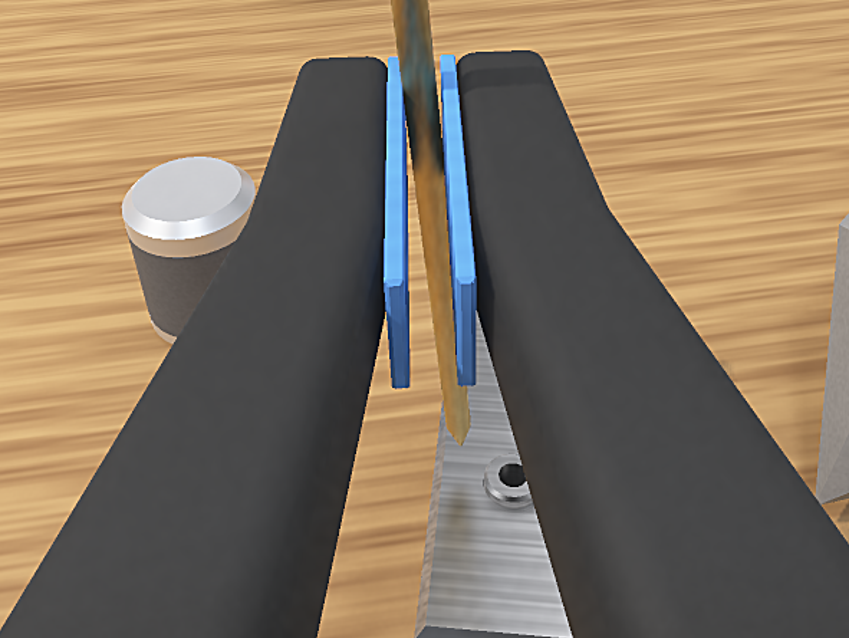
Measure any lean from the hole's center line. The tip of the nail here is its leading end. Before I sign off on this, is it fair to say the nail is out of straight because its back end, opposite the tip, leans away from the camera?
No
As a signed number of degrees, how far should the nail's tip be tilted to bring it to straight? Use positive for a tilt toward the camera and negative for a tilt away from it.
+7°
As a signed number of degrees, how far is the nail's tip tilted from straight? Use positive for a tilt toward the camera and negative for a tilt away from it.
-7°
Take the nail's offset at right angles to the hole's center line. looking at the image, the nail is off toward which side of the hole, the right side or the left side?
the left side
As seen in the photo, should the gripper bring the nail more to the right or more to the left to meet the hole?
It should bring it more to the right.
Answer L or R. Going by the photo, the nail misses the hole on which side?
L
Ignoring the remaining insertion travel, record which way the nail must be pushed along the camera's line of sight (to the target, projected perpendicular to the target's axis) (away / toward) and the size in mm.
Toward, 2.2 mm
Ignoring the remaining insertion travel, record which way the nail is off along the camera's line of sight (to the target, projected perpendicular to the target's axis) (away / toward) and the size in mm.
Away, 2.2 mm
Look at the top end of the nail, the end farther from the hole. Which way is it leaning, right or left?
Left
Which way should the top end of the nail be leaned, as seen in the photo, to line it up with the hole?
Right
